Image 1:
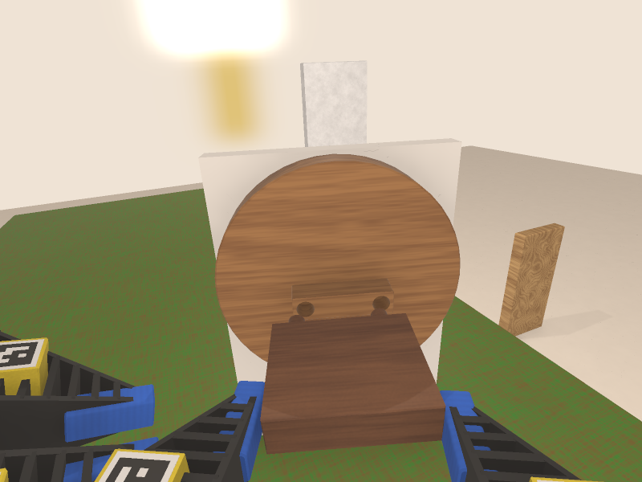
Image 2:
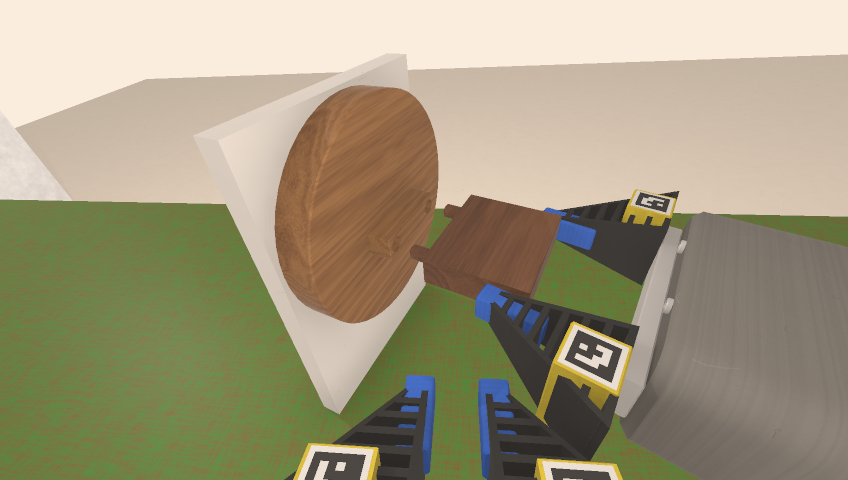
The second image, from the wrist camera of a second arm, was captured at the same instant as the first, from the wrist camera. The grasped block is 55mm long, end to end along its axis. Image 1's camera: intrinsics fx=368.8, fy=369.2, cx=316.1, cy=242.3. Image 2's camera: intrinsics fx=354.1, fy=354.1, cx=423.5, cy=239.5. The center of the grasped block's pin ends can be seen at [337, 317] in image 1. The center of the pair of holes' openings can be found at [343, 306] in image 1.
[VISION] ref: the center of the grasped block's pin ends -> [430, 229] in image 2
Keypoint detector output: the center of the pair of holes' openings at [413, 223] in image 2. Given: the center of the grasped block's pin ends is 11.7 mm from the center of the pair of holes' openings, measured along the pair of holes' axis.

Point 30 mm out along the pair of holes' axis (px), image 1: [353, 350]
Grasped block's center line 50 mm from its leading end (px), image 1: [351, 417]
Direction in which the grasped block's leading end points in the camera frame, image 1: [-0.03, -0.41, 0.91]
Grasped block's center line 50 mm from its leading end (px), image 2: [534, 259]
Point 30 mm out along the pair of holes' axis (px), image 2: [469, 237]
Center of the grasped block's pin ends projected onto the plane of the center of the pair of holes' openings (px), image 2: [409, 224]
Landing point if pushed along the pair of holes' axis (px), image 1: [334, 302]
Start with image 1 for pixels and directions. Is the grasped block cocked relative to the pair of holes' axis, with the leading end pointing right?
Yes
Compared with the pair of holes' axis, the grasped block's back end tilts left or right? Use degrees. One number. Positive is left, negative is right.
2
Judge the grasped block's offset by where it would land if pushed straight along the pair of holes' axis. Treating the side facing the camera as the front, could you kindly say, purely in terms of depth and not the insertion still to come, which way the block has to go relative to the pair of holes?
Toward the back
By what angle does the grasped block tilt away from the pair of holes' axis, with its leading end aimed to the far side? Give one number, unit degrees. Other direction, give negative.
-1
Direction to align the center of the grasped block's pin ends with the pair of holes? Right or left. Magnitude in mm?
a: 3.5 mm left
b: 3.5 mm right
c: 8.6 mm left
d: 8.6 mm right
b
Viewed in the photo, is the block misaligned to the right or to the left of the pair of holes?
Left
